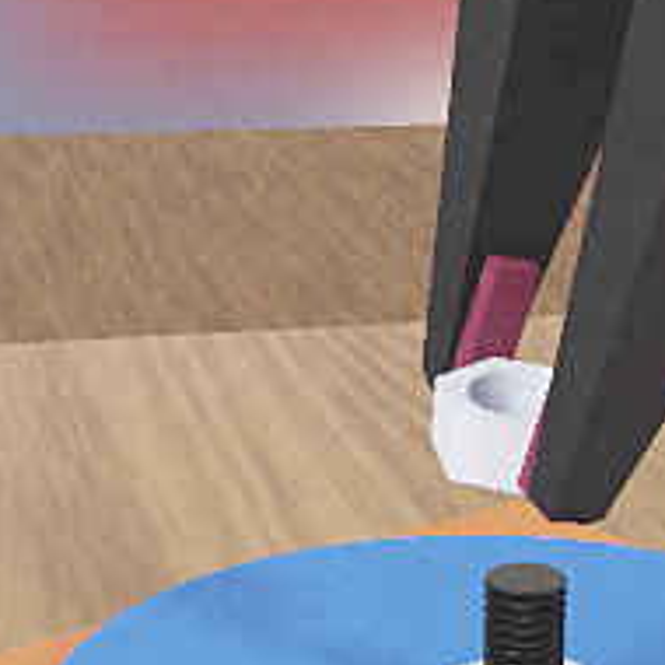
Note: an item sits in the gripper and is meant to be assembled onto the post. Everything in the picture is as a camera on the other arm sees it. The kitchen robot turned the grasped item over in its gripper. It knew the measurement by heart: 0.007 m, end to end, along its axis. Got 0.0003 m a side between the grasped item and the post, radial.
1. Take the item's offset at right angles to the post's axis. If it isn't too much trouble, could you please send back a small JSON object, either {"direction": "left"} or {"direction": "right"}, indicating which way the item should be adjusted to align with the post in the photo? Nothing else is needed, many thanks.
{"direction": "right"}

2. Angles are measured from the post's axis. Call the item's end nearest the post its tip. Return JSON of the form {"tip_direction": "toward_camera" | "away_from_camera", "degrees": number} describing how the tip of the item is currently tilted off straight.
{"tip_direction": "away_from_camera", "degrees": 10}

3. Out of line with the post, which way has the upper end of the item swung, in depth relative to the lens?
Toward the lens

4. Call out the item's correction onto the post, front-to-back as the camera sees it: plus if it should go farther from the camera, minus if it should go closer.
-2.2 mm

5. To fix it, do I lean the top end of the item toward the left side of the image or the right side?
Left side
